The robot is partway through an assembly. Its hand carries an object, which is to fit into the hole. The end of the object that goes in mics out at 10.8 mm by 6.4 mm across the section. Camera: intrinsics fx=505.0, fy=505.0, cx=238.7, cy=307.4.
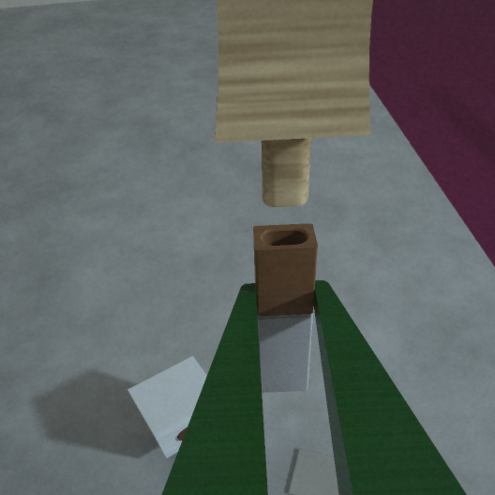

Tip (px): [285, 200]
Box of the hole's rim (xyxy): [262, 228, 306, 244]
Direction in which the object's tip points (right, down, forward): [0.04, 0.75, 0.66]

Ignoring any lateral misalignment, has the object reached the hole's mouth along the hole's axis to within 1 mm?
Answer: No
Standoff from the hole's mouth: 10 mm
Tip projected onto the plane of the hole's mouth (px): [284, 236]
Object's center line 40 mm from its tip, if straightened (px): [288, 6]

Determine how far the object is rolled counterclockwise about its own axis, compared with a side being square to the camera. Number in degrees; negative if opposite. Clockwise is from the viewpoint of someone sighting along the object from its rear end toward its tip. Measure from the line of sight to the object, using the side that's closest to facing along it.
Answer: +5

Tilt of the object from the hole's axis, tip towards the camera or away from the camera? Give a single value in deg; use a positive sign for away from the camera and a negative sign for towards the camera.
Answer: 0

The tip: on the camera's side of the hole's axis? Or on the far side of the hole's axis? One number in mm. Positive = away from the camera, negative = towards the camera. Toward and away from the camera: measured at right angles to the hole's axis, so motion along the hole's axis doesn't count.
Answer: 0
